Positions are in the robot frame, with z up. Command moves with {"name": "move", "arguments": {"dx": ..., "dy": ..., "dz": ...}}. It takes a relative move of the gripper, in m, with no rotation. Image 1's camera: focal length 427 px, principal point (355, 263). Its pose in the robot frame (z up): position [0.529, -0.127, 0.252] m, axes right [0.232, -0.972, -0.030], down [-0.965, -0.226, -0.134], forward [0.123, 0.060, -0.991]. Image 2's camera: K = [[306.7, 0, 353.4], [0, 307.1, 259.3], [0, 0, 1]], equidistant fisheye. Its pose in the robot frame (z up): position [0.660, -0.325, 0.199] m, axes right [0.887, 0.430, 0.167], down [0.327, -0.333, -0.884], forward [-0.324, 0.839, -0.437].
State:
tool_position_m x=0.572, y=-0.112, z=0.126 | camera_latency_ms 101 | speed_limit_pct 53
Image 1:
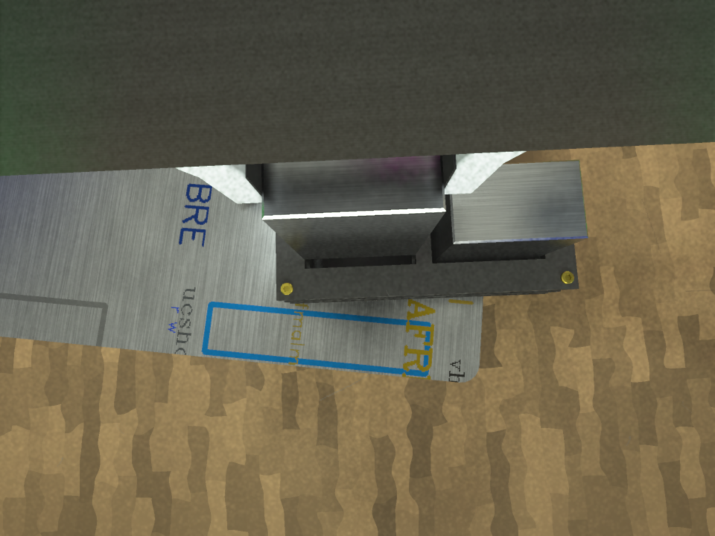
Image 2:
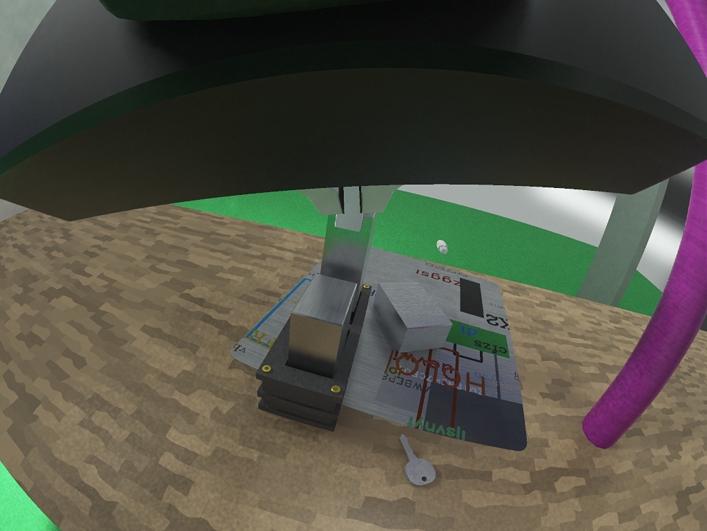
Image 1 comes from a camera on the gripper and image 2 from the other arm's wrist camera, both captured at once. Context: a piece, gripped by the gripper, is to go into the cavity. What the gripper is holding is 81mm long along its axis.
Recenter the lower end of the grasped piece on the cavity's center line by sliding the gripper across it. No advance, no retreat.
{"name": "move", "arguments": {"dx": -0.001, "dy": 0.000, "dz": 0.000}}
